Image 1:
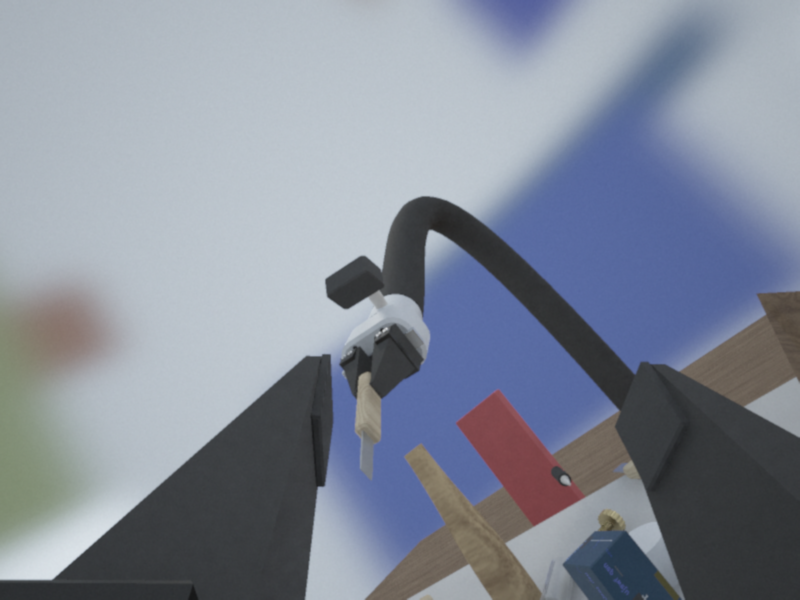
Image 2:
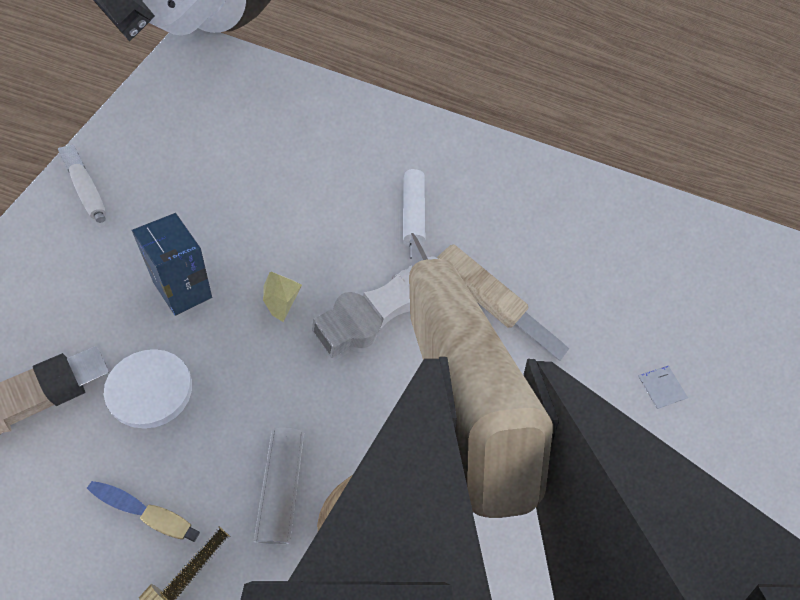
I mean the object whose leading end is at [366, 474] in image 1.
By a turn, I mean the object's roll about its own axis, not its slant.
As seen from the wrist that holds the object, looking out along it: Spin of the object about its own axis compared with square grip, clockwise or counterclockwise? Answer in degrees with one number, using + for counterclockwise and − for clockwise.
5
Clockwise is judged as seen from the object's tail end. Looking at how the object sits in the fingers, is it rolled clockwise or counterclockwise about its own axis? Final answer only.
Counterclockwise
